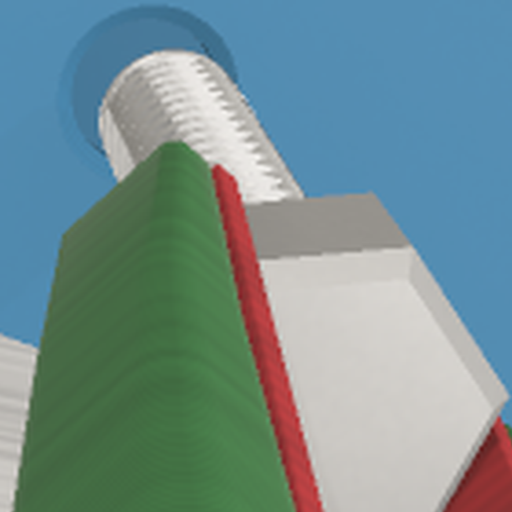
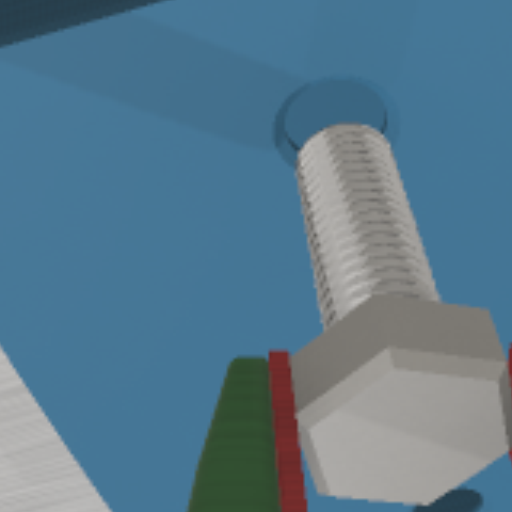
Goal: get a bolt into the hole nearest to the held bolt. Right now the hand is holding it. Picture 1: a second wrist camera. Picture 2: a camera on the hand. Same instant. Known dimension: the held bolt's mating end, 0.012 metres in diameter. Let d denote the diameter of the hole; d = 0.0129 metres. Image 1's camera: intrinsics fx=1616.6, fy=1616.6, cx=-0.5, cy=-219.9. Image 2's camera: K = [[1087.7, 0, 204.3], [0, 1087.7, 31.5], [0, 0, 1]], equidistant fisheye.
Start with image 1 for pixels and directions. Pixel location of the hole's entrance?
(148,96)

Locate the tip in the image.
(170,115)

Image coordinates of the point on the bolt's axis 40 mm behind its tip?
(300,378)

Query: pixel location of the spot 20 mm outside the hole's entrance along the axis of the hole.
(216,178)

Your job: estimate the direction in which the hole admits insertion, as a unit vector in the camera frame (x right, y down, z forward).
[-0.16, -0.11, 0.98]

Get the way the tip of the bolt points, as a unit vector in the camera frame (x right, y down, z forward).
[-0.08, -0.17, 0.98]

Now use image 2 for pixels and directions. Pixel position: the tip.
(343,163)

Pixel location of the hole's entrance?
(337,128)

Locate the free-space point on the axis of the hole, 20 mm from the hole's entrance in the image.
(357,237)

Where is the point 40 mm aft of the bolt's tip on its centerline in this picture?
(402,402)

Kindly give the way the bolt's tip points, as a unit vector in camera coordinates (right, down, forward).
[-0.03, -0.43, 0.90]

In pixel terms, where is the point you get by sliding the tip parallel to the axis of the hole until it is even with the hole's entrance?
(337,131)

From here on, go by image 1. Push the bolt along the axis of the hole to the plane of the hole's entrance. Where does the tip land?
(150,92)

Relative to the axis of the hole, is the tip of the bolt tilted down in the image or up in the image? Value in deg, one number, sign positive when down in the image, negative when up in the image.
-3.6

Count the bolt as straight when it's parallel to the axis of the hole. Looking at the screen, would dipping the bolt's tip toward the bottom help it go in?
Yes

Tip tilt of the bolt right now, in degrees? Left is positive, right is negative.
-4.4°

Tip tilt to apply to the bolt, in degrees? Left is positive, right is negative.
+4.4°
